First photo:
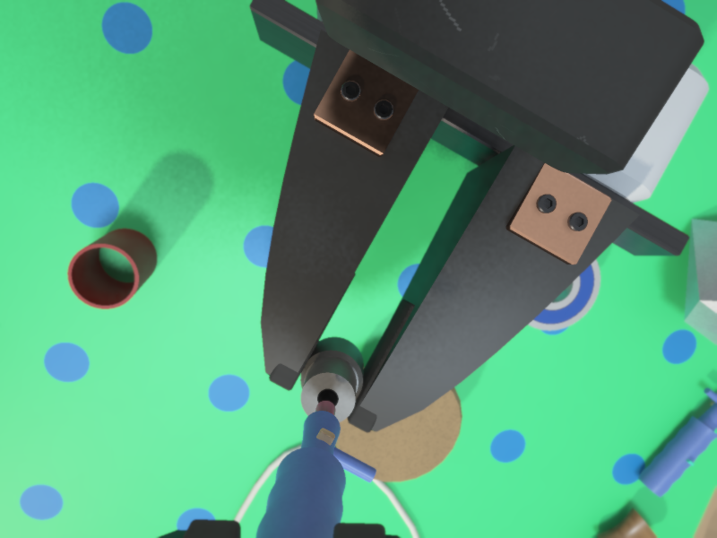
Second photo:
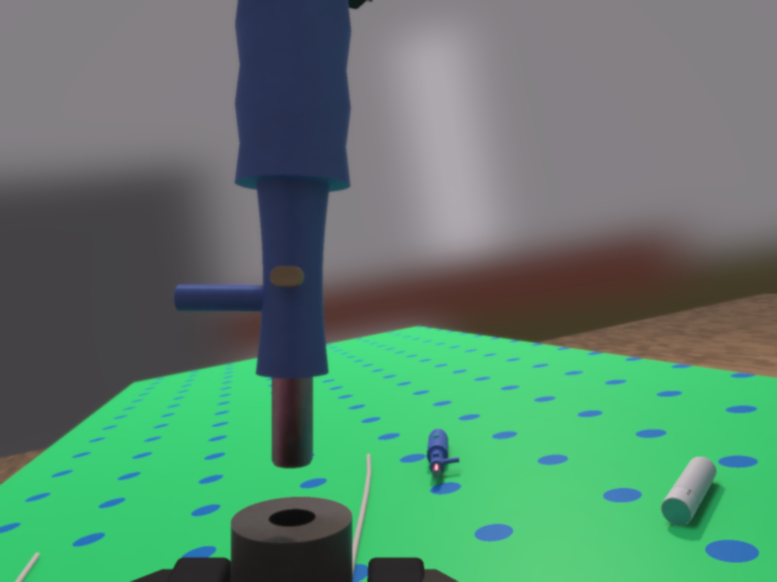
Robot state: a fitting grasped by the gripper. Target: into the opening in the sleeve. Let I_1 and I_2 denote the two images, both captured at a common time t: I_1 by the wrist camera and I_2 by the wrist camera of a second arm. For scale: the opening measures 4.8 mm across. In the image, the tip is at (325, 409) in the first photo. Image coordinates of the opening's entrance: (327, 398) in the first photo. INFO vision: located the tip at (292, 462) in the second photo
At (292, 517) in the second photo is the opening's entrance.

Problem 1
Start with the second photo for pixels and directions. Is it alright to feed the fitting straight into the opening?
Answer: Yes. It's lined up and straight, so push it straight in.
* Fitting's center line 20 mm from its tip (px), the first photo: (316, 454)
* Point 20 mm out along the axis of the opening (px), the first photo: (319, 440)
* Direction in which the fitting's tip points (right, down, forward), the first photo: [0.03, -0.17, 0.99]
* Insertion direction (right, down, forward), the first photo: [0.03, -0.17, 0.99]
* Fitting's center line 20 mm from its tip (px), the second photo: (293, 269)
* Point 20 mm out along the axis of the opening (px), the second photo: (291, 324)
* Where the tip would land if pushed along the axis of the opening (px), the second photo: (292, 517)
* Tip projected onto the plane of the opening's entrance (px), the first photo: (328, 398)
